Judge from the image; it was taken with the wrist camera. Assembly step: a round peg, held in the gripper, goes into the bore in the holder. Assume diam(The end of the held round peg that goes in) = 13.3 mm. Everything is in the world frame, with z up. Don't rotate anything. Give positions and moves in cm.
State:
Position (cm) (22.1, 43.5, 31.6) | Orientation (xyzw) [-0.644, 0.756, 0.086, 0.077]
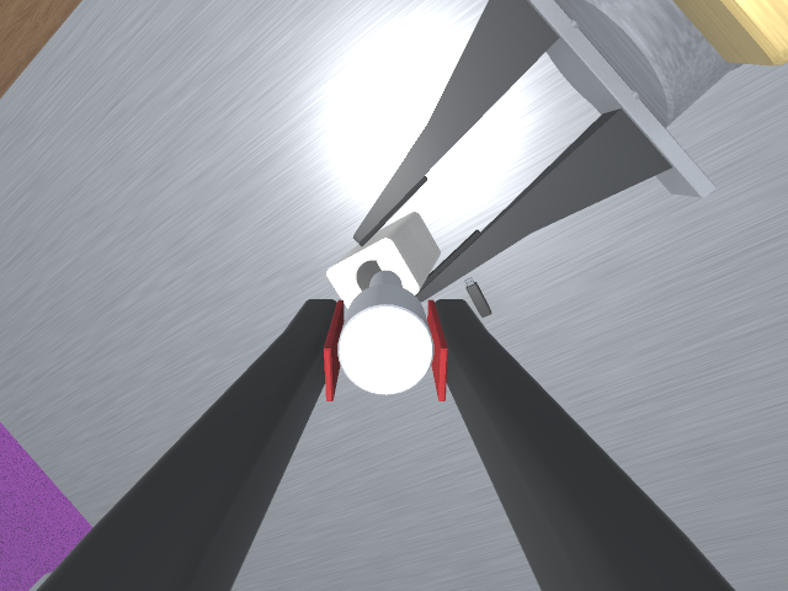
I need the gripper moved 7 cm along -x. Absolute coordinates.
(15.1, 43.5, 31.6)

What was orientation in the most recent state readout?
[-0.644, 0.756, 0.086, 0.077]
